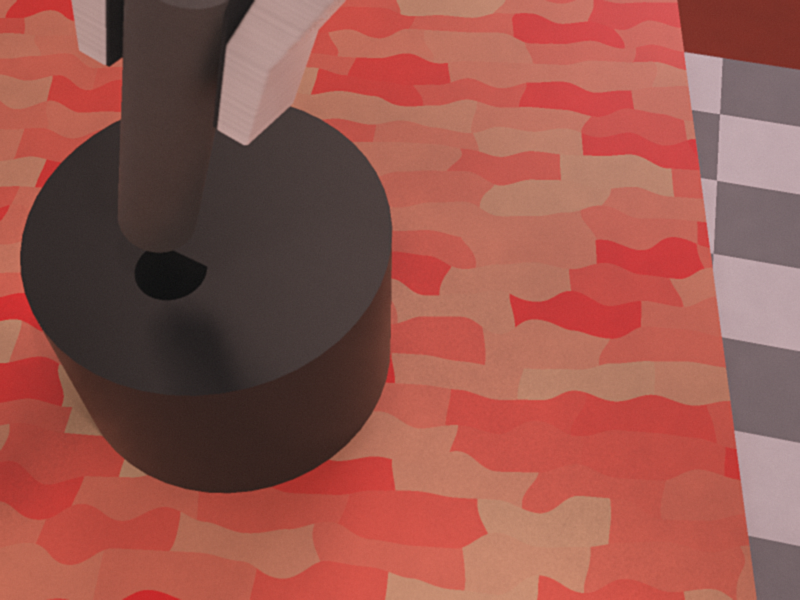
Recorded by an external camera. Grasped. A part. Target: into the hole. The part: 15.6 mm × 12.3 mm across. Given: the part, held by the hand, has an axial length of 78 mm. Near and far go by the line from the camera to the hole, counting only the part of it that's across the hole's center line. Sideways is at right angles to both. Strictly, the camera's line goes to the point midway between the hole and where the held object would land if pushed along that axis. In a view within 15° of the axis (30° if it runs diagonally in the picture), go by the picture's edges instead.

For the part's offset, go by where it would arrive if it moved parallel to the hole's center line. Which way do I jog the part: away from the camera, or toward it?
away
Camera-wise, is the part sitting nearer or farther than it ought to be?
nearer
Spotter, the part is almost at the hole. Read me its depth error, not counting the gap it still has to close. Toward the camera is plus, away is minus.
+1.6 mm
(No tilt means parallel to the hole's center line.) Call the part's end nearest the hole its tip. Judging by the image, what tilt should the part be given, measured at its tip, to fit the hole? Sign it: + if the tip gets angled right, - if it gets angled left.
10.0°
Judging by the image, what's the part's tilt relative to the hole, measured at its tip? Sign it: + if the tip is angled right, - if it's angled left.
-10.0°
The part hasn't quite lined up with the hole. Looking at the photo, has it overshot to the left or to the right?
It has overshot to the right.
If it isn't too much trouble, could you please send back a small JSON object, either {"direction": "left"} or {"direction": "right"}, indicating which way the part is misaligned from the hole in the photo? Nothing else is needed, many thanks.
{"direction": "right"}
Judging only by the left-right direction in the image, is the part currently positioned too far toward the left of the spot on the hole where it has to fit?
No
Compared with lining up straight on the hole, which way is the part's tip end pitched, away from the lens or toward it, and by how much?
Away from the lens, 15.0°
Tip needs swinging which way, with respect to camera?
Toward the camera.
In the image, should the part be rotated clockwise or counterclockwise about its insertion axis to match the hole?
counterclockwise
